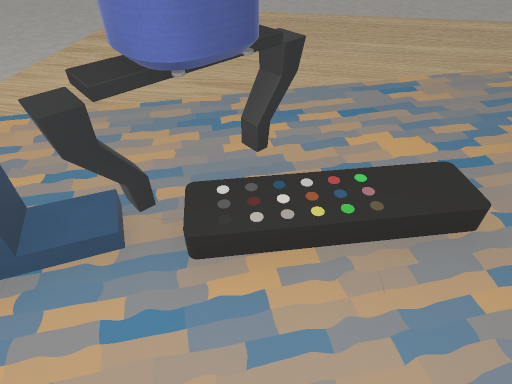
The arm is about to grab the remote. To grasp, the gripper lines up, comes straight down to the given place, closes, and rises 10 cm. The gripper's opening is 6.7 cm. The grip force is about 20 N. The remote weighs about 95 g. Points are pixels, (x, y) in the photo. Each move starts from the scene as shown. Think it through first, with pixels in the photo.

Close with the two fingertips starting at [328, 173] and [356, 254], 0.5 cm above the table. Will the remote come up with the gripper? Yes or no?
Way in: clear.
The fingers overlap it by 1.3 cm from their tips.
Width at the pads: 4.3 cm
Once gripped, the pads press on it head-on.
Weight: about 95 g
Center of mass: [331, 205], 0.6 cm horizontally from the middle of where it's gripped
The pads can hold that.
Answer: Yes

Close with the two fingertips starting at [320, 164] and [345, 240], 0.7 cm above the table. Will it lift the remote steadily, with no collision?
Way in: clear.
The fingers overlap it by 1.1 cm from their tips.
Width at the pads: 4.3 cm
Once gripped, the pads press on it head-on.
Weight: about 95 g
Center of mass: [331, 205], 0.3 cm horizontally from the middle of where it's gripped
The pads can hold that.
Answer: Yes

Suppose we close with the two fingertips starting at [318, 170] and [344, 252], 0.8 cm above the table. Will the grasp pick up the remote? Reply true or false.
Way in: clear.
The fingers overlap it by 1.0 cm from their tips.
Width at the pads: 4.3 cm
Once gripped, the pads press on it head-on.
Weight: about 95 g
Center of mass: [331, 205], 0.1 cm horizontally from the middle of where it's gripped
The pads can hold that.
Answer: true
